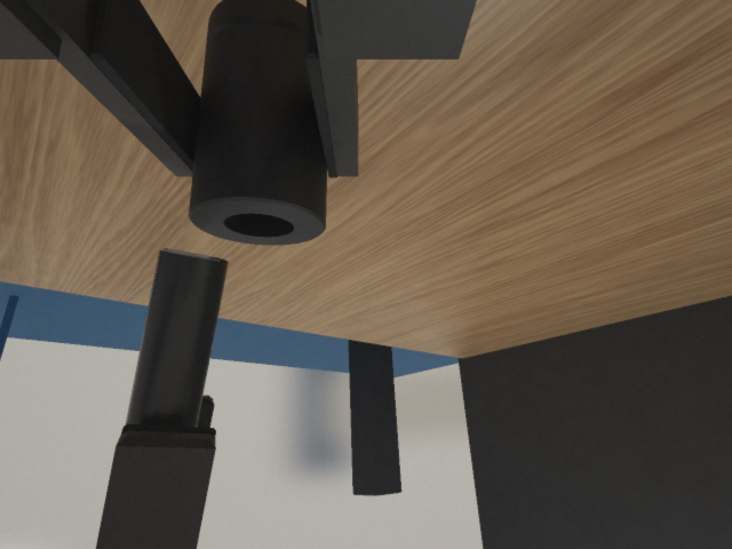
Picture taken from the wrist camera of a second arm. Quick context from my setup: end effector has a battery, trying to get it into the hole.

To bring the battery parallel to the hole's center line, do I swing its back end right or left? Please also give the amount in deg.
6° right

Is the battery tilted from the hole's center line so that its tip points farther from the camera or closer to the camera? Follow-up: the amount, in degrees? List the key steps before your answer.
If it were straight, the battery would be seen about 75° from end-on
It's seen about 91° from end-on
Its back end leans 91 - 75 = 16° farther from the camera, so its tip points closer to the camera
Final answer: 16° closer

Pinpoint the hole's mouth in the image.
[259, 226]

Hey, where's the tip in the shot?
[195, 253]

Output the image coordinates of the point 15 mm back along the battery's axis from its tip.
[177, 345]

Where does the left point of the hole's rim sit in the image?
[223, 222]

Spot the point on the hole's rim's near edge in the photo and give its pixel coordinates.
[262, 214]

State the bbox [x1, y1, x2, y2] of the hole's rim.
[223, 213, 294, 237]

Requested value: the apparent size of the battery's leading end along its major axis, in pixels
68

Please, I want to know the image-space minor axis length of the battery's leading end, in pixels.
1

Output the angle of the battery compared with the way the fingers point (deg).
0

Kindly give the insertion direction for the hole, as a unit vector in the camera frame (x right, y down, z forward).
[0.00, -0.97, 0.23]

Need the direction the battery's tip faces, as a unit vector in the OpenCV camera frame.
[0.19, -0.98, 0.01]

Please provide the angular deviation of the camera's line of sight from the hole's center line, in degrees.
71

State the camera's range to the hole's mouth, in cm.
7.4 cm

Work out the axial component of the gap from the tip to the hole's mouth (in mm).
5.5

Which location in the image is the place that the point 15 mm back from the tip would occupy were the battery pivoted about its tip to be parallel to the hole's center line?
[186, 348]

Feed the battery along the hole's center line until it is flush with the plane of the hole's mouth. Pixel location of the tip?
[198, 221]
